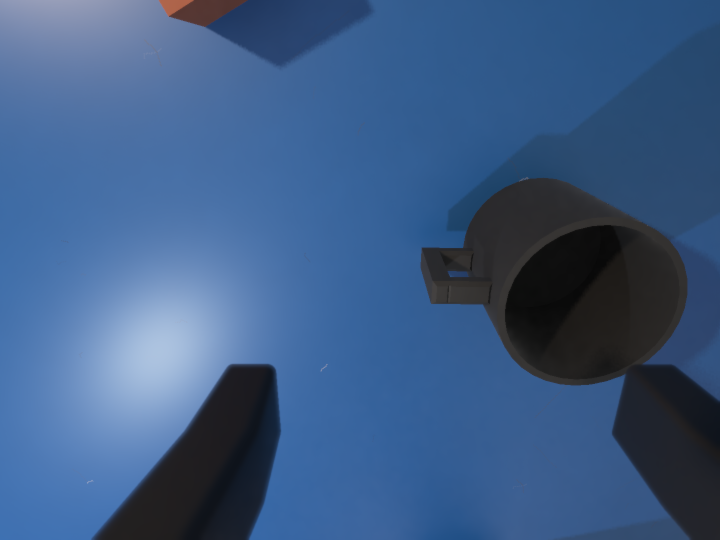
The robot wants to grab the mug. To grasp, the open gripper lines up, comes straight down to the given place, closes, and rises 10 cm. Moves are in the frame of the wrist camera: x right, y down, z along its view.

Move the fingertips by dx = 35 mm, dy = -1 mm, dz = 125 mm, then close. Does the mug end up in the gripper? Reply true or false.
false
